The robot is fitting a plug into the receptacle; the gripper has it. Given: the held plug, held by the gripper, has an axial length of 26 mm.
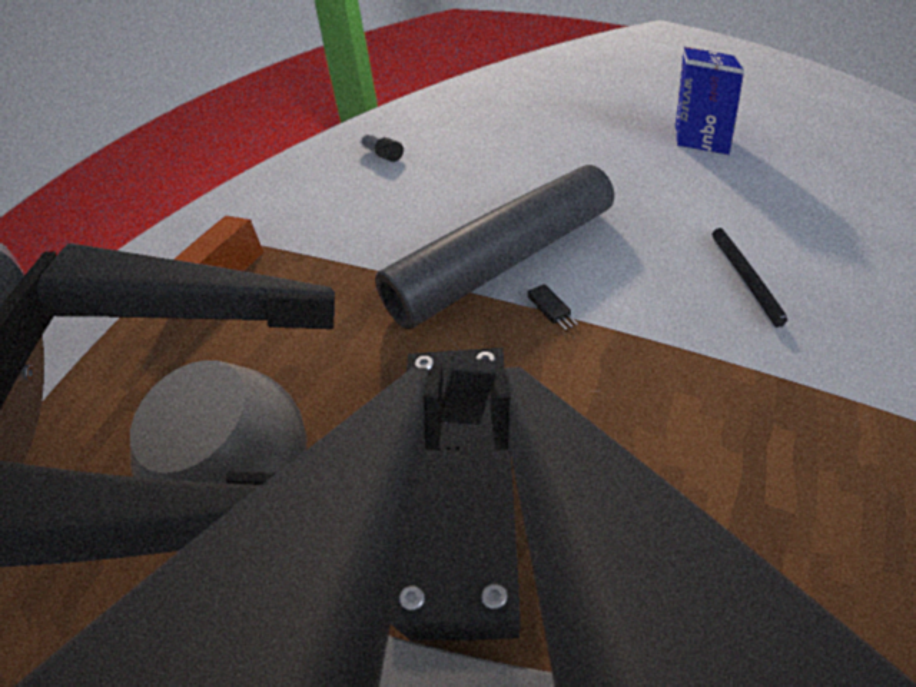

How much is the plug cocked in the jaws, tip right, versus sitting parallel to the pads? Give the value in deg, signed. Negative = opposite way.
-8
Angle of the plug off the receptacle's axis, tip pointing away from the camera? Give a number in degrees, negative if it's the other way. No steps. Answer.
6
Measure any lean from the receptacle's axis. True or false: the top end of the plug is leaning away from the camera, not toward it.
False
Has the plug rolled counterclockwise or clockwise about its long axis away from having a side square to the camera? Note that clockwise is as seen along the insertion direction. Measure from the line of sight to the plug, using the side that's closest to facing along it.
Counterclockwise
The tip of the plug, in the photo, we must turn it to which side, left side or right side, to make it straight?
right
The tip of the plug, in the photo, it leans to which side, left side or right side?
left
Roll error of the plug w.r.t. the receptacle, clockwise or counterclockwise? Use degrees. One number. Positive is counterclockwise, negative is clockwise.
0
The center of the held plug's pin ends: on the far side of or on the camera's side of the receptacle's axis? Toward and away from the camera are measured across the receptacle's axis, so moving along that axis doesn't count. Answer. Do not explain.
Camera's side
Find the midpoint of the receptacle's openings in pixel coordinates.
[448, 448]
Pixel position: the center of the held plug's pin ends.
[456, 431]
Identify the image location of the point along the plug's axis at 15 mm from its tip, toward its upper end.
[465, 396]
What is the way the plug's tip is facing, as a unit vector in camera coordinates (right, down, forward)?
[-0.14, 0.63, 0.77]
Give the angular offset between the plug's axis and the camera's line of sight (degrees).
31
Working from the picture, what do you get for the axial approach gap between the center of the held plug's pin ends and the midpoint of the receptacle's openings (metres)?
0.0140
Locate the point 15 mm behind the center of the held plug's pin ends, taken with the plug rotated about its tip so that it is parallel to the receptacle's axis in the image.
[449, 392]
